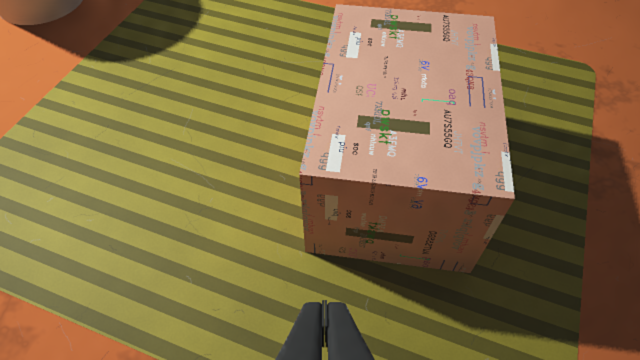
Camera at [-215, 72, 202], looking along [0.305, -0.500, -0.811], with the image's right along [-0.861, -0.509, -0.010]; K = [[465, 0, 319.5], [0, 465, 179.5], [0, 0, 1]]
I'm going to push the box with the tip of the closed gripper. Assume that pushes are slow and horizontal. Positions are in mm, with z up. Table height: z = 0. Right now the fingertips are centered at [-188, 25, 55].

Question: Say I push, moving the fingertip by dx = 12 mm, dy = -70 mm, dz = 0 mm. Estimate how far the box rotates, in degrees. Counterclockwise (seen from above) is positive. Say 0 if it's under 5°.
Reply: 0

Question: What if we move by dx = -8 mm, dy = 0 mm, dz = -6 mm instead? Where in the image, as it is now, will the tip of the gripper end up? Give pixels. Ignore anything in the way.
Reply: [346, 328]

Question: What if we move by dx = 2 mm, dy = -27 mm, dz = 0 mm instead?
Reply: [358, 243]
